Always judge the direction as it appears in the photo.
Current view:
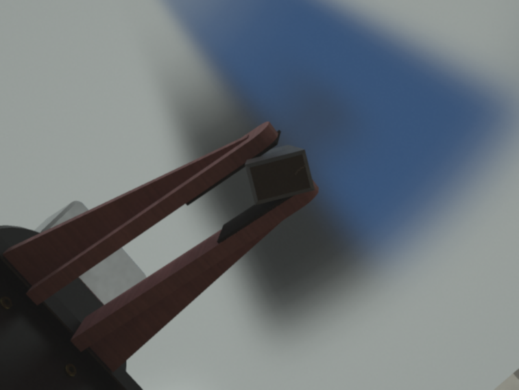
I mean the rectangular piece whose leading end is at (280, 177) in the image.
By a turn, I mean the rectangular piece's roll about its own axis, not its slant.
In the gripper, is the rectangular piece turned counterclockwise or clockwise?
Clockwise

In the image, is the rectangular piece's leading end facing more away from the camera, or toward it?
Toward
